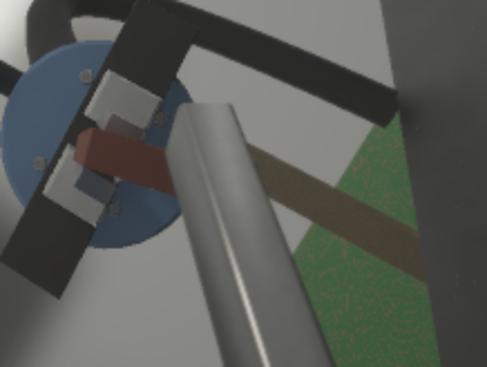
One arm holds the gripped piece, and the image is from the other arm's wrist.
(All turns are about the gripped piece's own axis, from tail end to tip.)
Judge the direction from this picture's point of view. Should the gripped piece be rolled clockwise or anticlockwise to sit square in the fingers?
clockwise
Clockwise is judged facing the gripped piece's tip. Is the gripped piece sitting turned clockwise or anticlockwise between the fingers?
anticlockwise
